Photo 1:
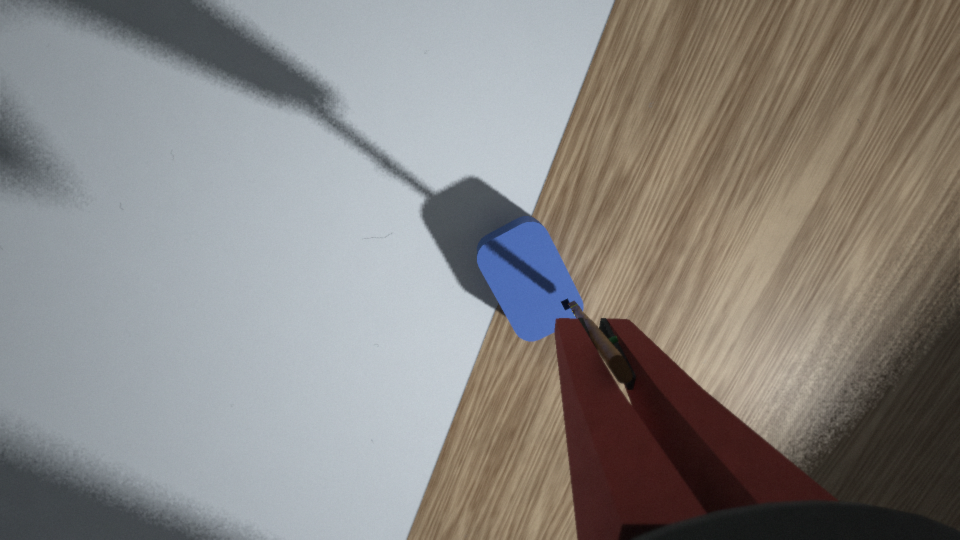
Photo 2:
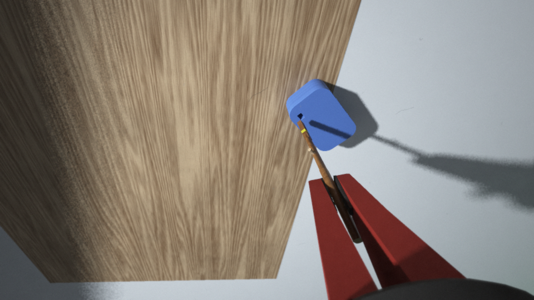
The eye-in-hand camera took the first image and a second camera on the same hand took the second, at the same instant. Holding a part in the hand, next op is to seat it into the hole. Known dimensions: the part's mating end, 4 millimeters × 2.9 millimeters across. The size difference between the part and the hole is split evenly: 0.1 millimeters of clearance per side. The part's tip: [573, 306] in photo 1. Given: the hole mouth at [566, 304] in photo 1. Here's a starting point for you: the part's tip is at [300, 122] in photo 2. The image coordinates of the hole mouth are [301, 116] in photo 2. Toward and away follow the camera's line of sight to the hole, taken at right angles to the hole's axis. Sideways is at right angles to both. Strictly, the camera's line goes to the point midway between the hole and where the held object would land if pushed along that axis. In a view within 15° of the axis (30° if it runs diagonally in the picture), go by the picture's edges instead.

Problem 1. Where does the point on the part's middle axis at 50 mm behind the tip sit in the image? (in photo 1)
[595, 335]
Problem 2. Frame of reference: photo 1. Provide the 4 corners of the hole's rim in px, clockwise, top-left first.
[560, 301], [567, 298], [571, 306], [564, 310]
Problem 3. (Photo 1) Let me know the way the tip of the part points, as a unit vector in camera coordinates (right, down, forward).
[0.09, -0.09, 0.99]
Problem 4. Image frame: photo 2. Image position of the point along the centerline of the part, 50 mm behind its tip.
[330, 183]
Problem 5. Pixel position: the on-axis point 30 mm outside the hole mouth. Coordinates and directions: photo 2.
[311, 142]
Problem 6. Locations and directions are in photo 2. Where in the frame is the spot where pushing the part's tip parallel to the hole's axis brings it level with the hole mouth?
[298, 118]
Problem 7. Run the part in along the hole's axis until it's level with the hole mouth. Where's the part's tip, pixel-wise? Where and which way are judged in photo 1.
[570, 301]
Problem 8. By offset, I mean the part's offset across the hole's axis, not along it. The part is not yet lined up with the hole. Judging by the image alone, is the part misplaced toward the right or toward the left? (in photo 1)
Toward the right
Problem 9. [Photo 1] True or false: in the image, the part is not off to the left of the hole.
True
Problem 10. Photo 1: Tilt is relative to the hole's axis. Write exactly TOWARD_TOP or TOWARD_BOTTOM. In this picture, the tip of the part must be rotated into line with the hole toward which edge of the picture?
TOWARD_TOP
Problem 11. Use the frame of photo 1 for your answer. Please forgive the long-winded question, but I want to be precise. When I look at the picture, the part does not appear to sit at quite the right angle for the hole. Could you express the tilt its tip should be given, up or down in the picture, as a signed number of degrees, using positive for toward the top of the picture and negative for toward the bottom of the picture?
+9.9°
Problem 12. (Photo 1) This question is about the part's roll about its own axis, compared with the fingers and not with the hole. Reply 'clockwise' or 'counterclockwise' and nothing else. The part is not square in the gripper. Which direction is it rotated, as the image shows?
counterclockwise
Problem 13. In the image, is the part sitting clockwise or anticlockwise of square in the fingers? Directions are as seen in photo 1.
anticlockwise
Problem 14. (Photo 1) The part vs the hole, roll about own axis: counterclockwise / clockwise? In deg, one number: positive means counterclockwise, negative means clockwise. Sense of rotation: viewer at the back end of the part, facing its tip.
0.1
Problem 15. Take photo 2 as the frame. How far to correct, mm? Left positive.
-1.9 mm
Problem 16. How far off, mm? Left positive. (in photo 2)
1.9 mm
